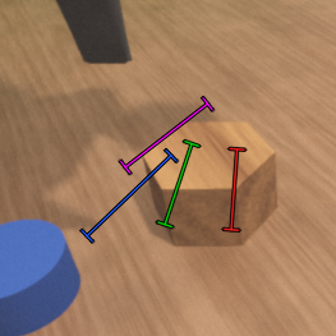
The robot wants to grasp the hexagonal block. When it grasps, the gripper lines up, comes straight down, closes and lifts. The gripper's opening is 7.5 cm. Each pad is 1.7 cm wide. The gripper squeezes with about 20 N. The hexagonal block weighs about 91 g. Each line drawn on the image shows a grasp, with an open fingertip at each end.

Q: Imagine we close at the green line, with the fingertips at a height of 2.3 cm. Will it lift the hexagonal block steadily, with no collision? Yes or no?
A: Yes
